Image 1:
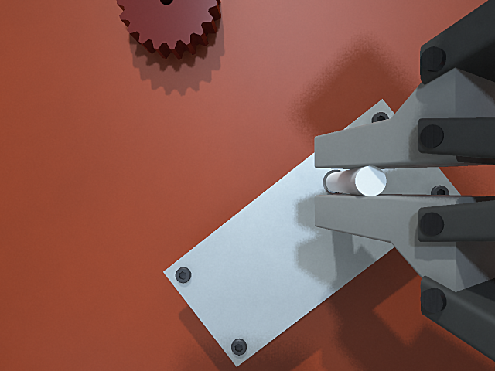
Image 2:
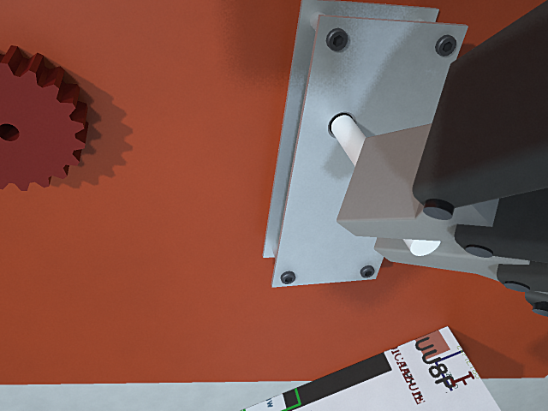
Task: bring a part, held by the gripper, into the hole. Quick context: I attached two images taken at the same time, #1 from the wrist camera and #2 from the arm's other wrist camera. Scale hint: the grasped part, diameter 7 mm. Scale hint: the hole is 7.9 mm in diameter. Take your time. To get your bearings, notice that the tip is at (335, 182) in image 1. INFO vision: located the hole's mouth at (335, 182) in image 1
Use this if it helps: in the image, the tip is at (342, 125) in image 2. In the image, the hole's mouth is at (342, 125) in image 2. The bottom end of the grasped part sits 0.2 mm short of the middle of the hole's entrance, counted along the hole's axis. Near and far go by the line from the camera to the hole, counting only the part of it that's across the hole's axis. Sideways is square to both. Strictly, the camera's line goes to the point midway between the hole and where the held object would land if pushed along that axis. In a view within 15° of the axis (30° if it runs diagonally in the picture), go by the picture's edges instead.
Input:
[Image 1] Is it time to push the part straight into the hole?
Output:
Yes. It's lined up and straight, so guide it straight in.
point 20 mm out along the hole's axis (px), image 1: (345, 182)
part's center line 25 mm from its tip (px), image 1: (348, 181)
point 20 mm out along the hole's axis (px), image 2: (366, 160)
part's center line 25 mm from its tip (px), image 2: (373, 170)
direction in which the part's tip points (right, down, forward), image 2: [-0.21, -0.61, 0.76]
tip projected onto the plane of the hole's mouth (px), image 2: (342, 125)
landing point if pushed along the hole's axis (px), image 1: (335, 182)
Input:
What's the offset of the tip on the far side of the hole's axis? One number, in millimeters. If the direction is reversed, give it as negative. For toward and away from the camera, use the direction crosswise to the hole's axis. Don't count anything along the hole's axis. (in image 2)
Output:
-0.1
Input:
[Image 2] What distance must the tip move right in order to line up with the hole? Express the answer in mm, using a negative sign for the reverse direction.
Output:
0.0
